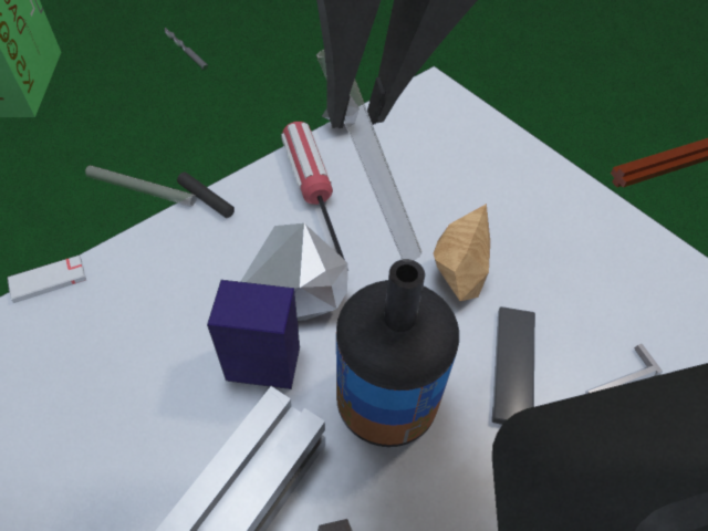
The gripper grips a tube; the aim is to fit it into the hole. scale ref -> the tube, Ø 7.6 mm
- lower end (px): [411, 254]
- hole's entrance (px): [407, 273]
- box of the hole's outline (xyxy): [395, 264, 418, 282]
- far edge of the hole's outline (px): [408, 264]
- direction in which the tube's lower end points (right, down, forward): [0.36, 0.75, 0.55]
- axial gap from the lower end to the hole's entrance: 14 mm
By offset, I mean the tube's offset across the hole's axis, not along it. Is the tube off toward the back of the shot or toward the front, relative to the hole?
Toward the front
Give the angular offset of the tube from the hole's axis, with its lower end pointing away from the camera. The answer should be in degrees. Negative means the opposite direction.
-13.6
